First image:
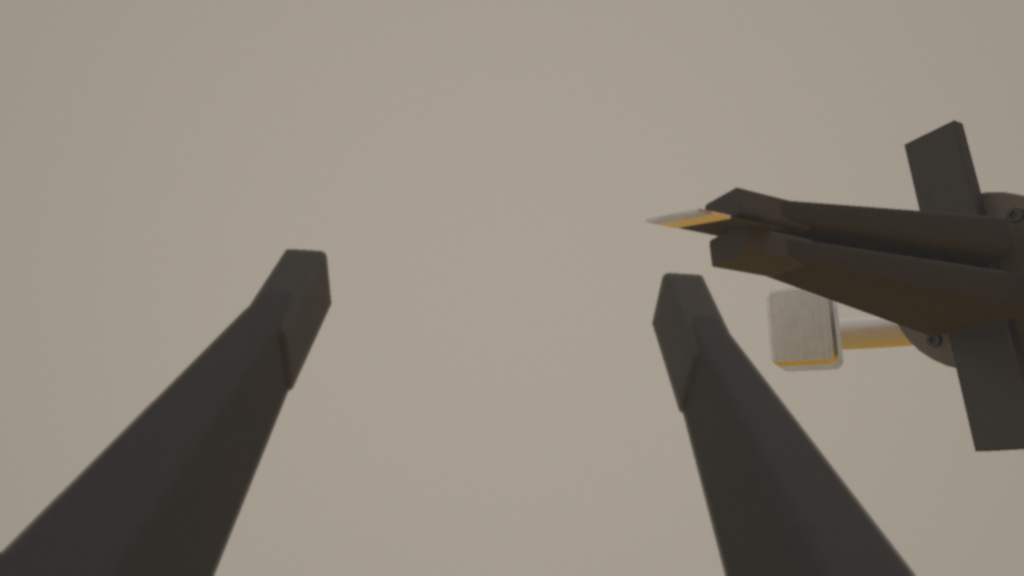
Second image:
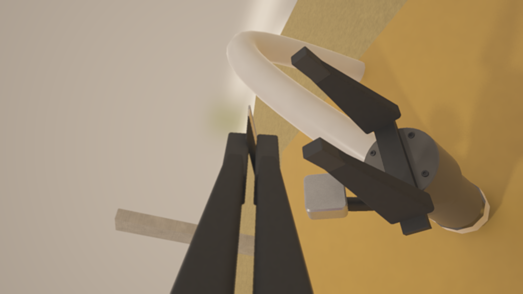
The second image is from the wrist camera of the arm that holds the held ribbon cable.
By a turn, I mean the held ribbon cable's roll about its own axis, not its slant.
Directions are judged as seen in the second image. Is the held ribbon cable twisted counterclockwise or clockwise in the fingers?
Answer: Counterclockwise
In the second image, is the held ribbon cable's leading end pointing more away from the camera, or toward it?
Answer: Away
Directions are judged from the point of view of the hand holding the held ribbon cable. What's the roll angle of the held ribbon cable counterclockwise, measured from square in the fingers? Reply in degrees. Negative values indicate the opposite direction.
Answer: 14
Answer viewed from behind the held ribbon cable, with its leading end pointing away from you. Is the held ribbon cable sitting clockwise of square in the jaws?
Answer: No
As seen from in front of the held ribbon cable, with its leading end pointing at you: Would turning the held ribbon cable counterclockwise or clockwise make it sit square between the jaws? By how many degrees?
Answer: 14 degrees counterclockwise
